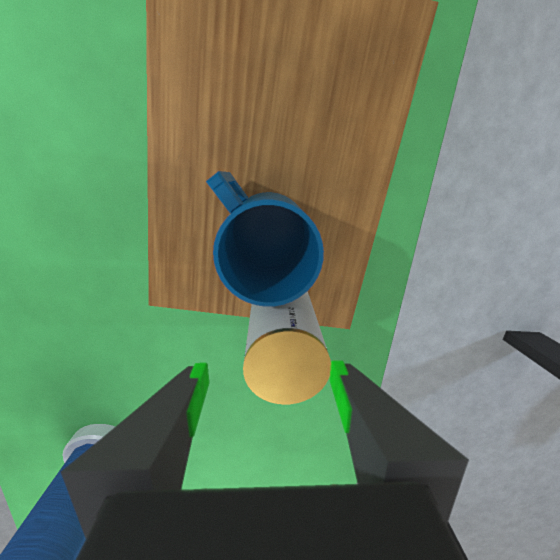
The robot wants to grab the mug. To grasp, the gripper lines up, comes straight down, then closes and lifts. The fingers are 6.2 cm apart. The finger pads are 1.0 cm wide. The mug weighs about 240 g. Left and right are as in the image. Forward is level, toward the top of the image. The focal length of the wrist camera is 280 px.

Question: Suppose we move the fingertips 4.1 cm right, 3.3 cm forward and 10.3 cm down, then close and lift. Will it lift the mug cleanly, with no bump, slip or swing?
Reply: Yes

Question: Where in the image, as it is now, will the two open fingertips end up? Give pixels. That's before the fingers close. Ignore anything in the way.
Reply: [281, 255] and [356, 255]

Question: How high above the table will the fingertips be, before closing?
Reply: 7.4 cm

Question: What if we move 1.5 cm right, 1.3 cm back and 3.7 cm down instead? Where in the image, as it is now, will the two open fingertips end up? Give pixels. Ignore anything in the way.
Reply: [245, 351] and [340, 349]

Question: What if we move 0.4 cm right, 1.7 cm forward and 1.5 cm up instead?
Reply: [207, 363] and [347, 361]
